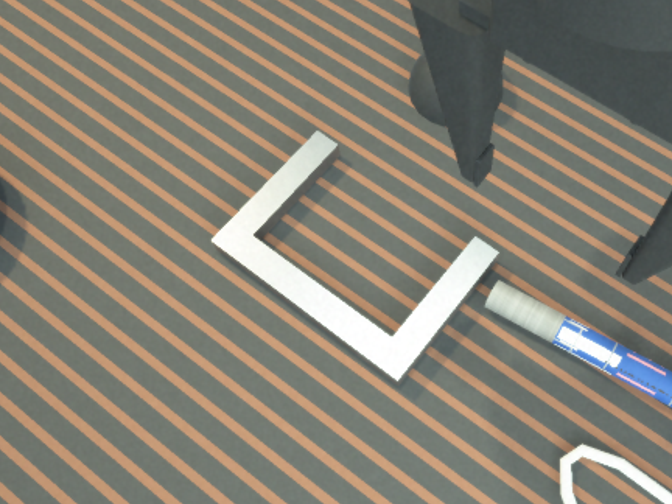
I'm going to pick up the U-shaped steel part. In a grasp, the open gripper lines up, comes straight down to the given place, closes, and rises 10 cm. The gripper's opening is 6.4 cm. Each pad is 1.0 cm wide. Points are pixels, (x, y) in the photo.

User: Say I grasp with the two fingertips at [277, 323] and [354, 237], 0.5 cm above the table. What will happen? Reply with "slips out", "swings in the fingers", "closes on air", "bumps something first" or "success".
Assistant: success
